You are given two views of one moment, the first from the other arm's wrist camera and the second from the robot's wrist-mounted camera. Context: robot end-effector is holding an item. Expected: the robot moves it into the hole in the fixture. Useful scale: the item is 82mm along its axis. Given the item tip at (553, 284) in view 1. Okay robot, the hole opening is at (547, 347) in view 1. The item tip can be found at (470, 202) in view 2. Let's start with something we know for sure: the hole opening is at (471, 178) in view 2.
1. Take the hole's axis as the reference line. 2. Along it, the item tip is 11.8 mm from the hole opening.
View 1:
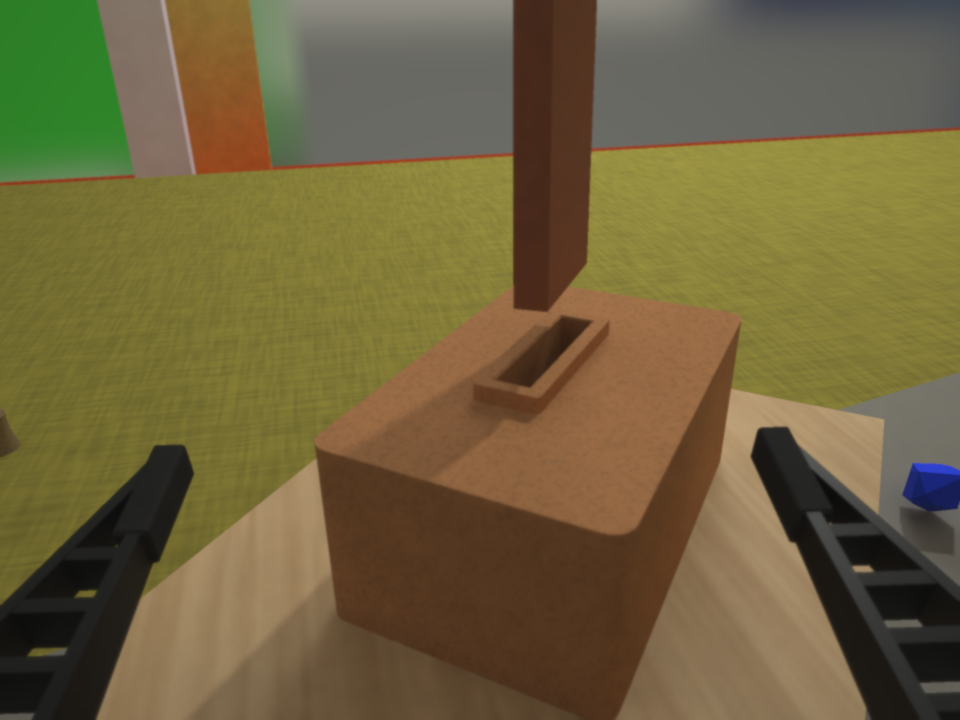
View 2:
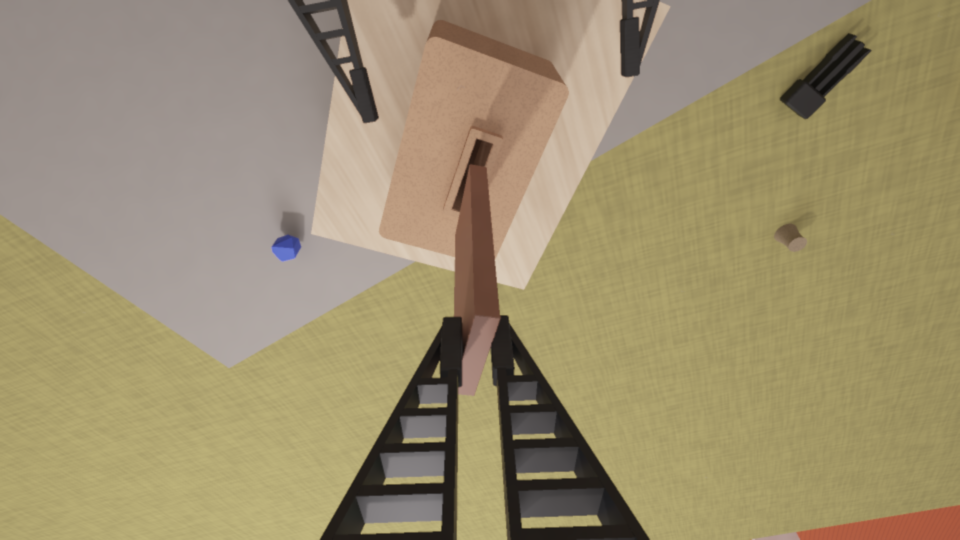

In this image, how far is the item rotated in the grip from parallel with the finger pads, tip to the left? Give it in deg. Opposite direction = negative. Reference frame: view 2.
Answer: 0.2

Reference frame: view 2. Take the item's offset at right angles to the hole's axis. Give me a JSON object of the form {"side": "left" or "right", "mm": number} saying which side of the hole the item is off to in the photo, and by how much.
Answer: {"side": "left", "mm": 1}

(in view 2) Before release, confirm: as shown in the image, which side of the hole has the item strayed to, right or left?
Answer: Left

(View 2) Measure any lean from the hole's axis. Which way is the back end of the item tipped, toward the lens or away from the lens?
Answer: Away from the lens

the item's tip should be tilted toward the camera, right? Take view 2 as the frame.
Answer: no

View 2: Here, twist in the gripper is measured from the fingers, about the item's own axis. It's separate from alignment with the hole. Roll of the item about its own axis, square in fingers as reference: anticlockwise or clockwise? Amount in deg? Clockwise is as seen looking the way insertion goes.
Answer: Clockwise, 12.5°

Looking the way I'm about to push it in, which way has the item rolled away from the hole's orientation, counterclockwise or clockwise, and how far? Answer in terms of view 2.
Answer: Counterclockwise, 7.5°.

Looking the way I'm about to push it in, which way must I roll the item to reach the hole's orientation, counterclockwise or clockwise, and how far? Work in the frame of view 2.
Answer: Clockwise, 7.5°.

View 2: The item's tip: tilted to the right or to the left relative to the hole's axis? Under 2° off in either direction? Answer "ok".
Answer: ok

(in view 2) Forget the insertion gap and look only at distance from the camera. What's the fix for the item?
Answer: Move it toward the camera.

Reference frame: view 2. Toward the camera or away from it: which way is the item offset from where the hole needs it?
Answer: Away
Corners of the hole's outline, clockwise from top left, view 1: (494, 378), (561, 315), (591, 321), (529, 386)
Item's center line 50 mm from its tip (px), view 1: (558, 14)
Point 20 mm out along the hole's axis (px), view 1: (549, 253)
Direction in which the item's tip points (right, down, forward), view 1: [0.02, 0.92, 0.39]
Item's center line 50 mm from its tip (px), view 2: (472, 282)
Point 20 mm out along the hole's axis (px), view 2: (471, 200)
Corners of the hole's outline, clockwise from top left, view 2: (476, 138), (493, 144), (467, 213), (451, 209)
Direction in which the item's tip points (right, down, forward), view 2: [-0.03, -0.64, 0.77]
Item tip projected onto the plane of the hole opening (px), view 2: (470, 188)
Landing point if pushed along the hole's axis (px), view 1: (551, 337)

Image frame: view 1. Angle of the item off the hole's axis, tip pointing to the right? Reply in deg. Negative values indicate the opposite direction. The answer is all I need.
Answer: 0.5
